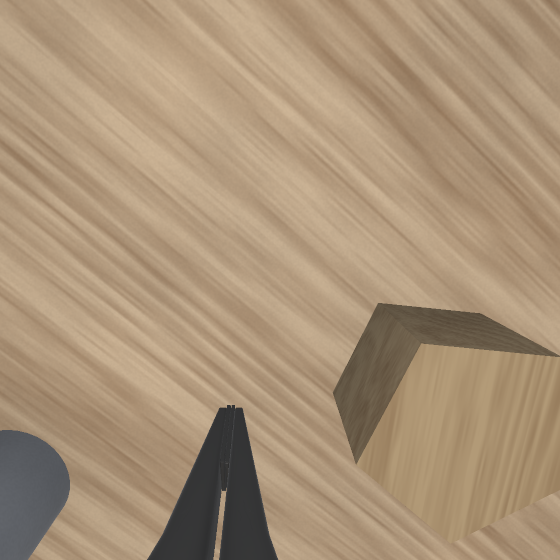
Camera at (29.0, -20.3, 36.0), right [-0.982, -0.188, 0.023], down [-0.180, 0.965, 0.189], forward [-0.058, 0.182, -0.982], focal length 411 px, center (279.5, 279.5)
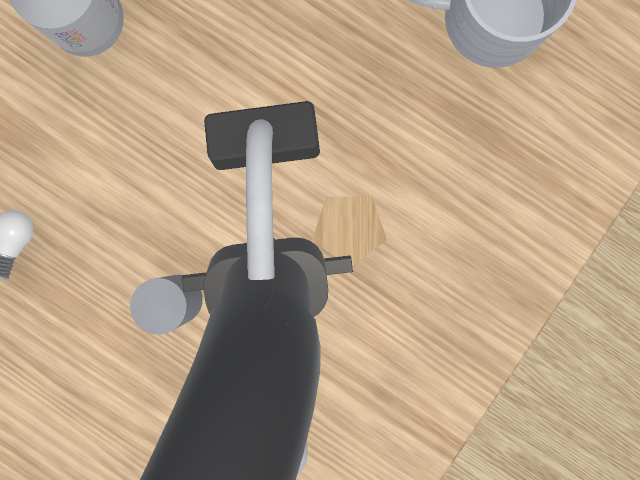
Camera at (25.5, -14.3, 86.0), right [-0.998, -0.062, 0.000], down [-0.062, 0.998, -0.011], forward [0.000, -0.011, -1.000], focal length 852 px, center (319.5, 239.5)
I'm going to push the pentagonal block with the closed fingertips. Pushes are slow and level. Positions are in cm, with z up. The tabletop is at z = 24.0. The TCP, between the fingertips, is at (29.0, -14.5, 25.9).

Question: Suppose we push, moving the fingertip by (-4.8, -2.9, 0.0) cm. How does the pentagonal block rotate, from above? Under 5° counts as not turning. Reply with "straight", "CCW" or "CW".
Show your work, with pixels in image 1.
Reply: The push goes from (231, 418) to (431, 345).
In image 1, it goes mostly right.
The center of mass is at (440, 403).
The push's line passes above the center of mass.
Pushing right, above the center of mass, turns it clockwise.
Answer: CW
